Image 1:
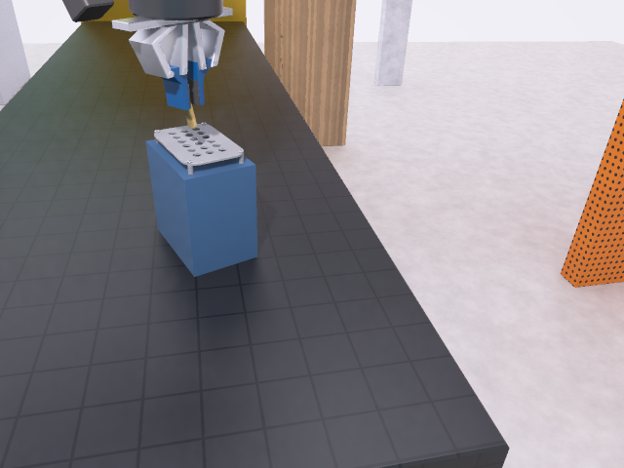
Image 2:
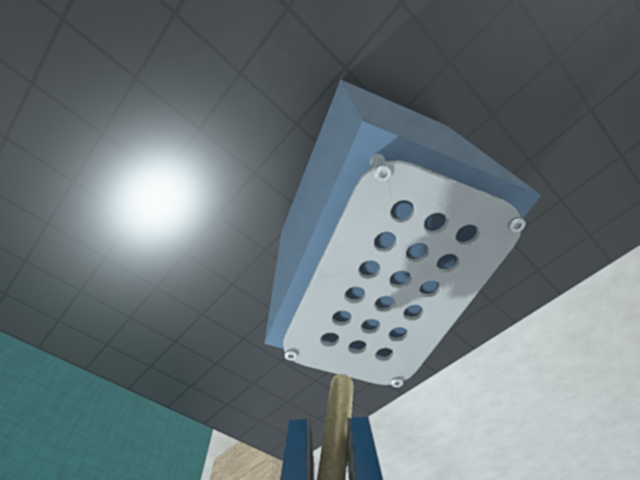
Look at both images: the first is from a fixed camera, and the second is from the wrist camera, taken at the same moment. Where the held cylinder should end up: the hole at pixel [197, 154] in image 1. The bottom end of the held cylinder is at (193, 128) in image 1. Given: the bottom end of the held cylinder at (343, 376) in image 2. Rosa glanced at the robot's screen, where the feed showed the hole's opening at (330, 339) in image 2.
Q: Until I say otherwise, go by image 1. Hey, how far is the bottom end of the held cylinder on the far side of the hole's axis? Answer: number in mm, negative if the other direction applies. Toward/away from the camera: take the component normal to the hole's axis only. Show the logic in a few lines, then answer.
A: Image 1: tip at (193, 128), hole at (197, 154)
Image 2: tip at (343, 376), hole at (330, 339)
Let g be the gap along the axis, d the offset away from image 1's camera, and s the offset to the right in image 1
s ≈ -1.3 mm
In image 1 it looks 23.8 mm out along the axis: 0.92 g + 0.38 d = 23.8
In image 2 it looks 12.8 mm out along the axis: 0.72 g - 0.48 d + 0.49 s = 12.8
Solving: g = 23.1 mm, d = 6.7 mm
Final answer: 6.7

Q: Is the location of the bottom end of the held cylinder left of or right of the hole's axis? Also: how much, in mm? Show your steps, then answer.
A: Tip at (193, 128), hole at (197, 154)
Gap along the axis ≈ 23.0 mm
Pushed straight in, it lands at (195, 151)
Its miss has a component of 1.4 px left
Scale that way ≈ 1.09 px/mm
Offset = 1.4 / 1.09 = 1.3 mm
Final answer: Left, 1.3 mm
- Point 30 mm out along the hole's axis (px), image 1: (194, 123)
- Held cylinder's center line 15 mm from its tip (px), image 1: (189, 113)
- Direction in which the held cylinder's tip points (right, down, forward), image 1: [0.10, 0.79, 0.61]
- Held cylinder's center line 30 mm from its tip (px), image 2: (333, 461)
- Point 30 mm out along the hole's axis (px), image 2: (333, 405)
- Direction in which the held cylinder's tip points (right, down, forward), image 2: [0.15, -0.46, 0.87]
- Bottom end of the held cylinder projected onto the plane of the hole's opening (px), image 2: (338, 329)

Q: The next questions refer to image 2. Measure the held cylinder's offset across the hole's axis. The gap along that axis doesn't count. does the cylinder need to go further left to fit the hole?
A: yes

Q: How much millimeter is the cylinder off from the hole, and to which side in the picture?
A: 3.9 mm to the right
